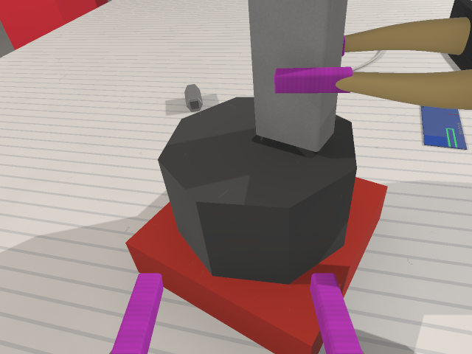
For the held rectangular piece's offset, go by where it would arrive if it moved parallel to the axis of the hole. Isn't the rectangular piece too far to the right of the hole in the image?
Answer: Yes

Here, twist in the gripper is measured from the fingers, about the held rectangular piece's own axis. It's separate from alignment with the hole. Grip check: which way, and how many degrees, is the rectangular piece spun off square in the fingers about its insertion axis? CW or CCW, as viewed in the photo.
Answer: CW 25.1°

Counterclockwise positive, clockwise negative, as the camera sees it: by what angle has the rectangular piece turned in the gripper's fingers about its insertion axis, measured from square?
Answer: -25.1°
